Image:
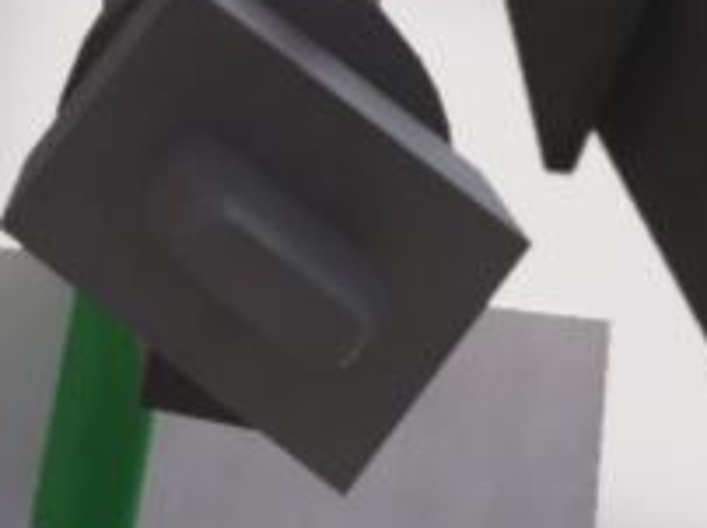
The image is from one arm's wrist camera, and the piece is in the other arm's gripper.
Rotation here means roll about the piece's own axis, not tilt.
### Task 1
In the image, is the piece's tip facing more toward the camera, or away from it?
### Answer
Toward
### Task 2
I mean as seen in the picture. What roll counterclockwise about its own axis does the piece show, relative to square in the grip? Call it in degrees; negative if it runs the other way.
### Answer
-26
